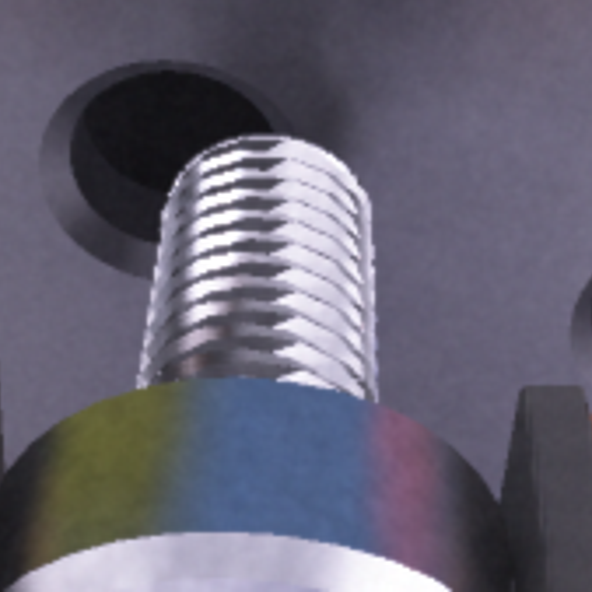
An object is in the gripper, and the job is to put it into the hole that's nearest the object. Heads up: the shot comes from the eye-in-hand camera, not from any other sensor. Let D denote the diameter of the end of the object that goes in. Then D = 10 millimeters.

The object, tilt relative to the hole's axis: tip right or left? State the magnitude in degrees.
0.0°

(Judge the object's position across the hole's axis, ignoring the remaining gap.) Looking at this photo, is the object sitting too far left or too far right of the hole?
It's sitting too far right.

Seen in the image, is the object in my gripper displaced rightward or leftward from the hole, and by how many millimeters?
Rightward, 4.8 mm

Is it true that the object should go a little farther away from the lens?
Yes

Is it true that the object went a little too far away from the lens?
No

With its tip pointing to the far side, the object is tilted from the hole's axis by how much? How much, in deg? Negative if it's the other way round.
0.0

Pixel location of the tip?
(267, 213)

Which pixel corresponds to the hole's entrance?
(172, 176)

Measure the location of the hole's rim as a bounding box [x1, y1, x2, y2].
[66, 84, 280, 262]

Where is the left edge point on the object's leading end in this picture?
(168, 202)

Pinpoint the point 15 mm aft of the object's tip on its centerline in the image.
(255, 423)

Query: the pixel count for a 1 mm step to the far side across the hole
16.2

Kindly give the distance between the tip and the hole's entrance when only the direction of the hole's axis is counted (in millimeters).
4.1

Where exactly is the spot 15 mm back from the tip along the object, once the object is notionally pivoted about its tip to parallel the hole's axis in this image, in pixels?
(255, 423)

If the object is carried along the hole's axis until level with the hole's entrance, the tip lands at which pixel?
(270, 167)

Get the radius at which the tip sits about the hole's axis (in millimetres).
5.0
